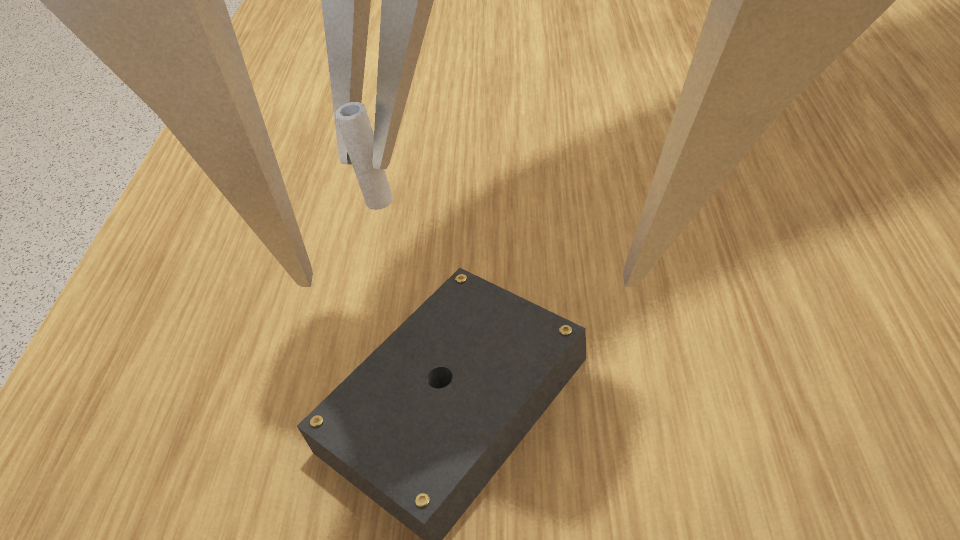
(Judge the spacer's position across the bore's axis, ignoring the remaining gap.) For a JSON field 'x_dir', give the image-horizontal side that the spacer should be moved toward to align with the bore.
right
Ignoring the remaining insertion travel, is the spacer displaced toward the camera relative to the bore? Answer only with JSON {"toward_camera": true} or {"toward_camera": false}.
{"toward_camera": false}
